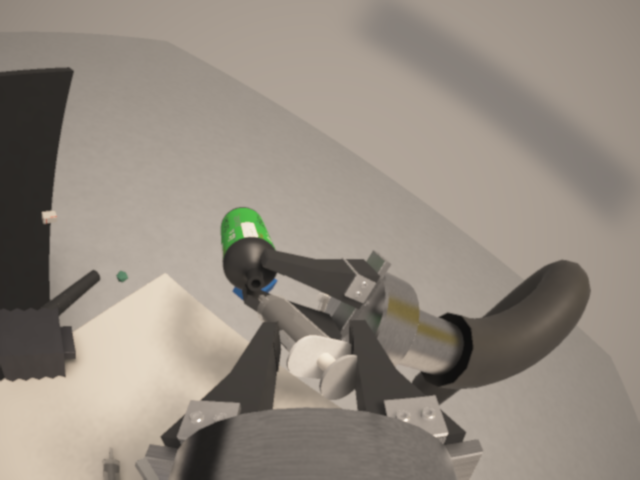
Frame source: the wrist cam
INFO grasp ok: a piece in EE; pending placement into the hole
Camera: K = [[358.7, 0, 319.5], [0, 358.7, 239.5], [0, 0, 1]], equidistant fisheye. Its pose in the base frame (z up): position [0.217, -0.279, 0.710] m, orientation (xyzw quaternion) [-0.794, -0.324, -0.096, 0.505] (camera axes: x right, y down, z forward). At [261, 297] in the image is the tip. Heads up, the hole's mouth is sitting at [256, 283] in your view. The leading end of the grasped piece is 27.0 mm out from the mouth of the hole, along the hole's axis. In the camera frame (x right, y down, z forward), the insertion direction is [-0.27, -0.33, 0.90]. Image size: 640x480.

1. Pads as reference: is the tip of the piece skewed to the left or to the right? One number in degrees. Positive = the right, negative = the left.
-31
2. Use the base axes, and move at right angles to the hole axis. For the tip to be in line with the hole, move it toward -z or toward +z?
-z
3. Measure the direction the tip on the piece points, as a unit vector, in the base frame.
[-0.71, 0.55, -0.43]
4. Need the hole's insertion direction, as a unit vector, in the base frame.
[-0.57, 0.76, -0.31]
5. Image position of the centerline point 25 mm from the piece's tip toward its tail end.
[280, 317]
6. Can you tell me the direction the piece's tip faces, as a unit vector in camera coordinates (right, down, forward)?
[-0.53, -0.27, 0.81]
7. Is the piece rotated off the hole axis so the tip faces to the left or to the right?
left
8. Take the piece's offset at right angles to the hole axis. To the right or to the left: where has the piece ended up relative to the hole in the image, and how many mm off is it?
To the right, 1.0 mm
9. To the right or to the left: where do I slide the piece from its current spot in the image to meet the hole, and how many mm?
To the left, 1.0 mm
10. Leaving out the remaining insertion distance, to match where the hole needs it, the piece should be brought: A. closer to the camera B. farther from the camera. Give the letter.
B
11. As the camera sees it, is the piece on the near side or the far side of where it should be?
the near side
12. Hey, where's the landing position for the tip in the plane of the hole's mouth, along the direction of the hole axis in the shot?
[256, 277]
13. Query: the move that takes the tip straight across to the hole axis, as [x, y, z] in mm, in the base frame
[2.1, 0.0, -4.0]
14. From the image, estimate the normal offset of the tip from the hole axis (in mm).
4.5 mm
